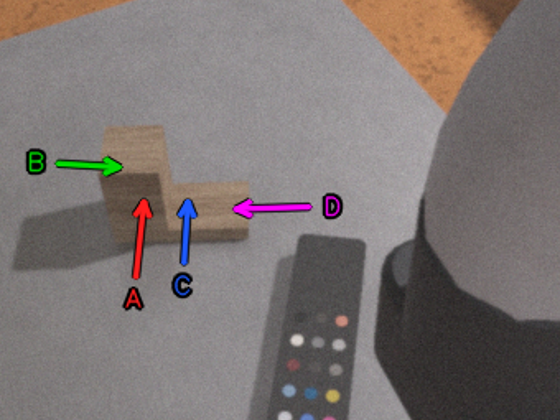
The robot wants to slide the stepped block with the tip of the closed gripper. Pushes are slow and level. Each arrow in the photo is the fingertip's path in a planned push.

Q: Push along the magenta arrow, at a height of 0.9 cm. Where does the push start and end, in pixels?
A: From (309, 206) to (236, 209)

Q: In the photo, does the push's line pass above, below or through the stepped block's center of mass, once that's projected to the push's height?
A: Through it

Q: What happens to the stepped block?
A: It slides along with almost no turn.
